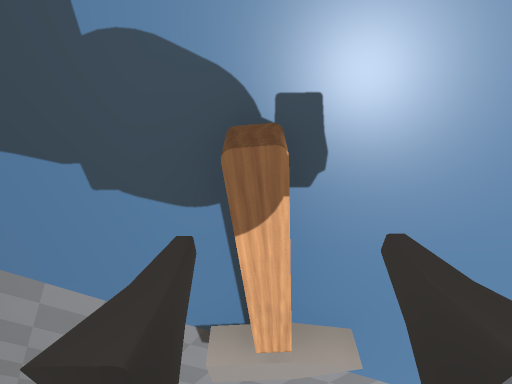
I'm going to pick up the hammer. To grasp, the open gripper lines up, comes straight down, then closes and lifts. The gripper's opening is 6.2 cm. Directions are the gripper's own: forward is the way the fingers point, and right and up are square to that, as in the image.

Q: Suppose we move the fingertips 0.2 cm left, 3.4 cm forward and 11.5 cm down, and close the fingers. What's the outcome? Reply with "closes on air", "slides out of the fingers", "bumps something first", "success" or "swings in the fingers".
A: success

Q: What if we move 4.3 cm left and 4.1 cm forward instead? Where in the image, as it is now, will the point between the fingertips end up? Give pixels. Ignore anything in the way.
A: (184, 177)

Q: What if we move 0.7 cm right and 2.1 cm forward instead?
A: (302, 204)

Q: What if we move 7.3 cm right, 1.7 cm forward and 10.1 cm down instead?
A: (398, 338)

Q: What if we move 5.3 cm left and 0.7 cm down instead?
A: (134, 258)

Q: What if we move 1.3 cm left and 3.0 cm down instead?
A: (252, 296)

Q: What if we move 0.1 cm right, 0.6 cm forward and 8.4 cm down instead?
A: (280, 346)
